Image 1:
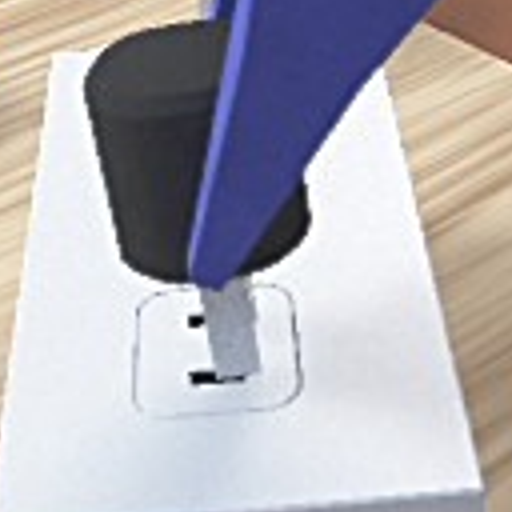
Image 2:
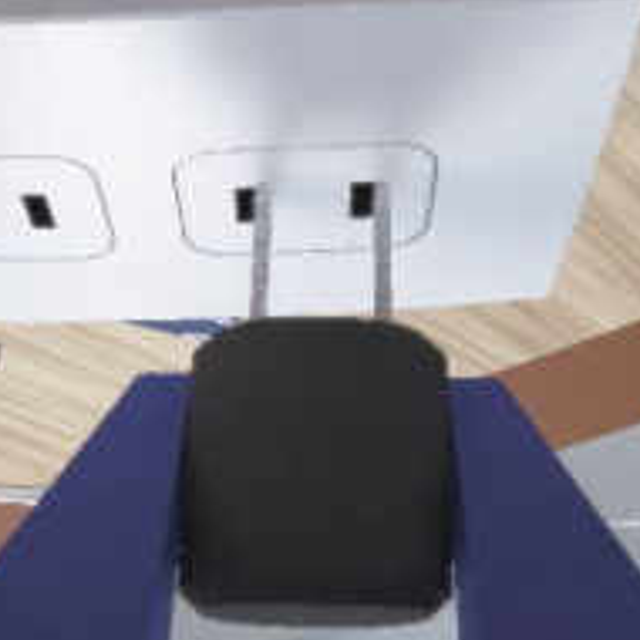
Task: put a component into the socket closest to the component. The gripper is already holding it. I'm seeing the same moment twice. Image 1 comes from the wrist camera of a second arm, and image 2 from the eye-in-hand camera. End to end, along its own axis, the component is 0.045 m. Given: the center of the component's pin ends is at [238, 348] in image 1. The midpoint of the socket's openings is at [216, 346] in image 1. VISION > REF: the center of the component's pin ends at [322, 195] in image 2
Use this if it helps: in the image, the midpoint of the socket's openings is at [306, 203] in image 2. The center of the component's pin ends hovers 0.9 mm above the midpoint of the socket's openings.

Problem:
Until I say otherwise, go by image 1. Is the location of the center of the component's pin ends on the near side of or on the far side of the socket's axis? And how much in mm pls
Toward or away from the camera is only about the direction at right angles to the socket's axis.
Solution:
1.9 mm to the near side

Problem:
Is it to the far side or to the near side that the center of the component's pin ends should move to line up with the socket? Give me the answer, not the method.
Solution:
Far side

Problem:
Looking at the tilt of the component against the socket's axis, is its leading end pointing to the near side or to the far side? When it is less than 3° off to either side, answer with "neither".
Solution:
Near side

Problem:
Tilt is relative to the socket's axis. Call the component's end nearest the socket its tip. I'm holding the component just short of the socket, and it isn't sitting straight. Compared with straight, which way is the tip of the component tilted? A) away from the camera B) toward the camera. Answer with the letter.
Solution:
B
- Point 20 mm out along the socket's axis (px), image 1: [206, 231]
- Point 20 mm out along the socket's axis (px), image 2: [316, 368]

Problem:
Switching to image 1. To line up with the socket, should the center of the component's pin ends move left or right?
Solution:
Left

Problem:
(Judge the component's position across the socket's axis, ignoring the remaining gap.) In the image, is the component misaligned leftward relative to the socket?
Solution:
No
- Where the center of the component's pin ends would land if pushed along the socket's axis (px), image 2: [322, 188]

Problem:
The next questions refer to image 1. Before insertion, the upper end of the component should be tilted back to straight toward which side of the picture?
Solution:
Right

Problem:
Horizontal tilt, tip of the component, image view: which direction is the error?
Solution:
Right
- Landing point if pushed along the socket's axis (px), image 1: [238, 353]
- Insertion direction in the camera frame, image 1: [0.01, 0.84, 0.54]
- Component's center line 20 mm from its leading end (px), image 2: [319, 370]
